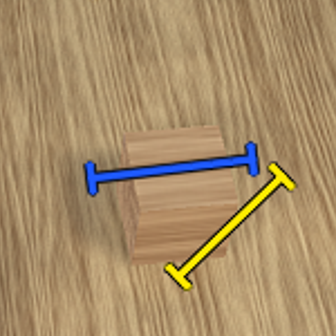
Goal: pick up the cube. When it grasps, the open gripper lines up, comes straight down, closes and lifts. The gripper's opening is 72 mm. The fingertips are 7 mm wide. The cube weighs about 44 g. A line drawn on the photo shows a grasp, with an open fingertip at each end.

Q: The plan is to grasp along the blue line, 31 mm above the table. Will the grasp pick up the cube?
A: Yes
